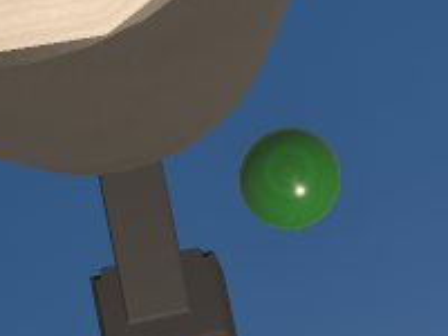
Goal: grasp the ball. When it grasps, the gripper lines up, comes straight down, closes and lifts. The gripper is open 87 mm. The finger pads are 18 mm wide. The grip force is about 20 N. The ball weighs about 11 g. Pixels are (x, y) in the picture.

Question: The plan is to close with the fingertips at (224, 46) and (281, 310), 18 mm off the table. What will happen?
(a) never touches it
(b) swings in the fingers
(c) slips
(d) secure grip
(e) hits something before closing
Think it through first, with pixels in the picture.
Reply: Way in: clear.
The fingers overlap it by 14 mm from their tips.
Width at the pads: 30 mm
Once gripped, the pads press on it about 15° from head-on.
Weight: about 11 g
Center of mass: (289, 178), 9 mm horizontally from the middle of where it's gripped
The pads can hold that.
Answer: d
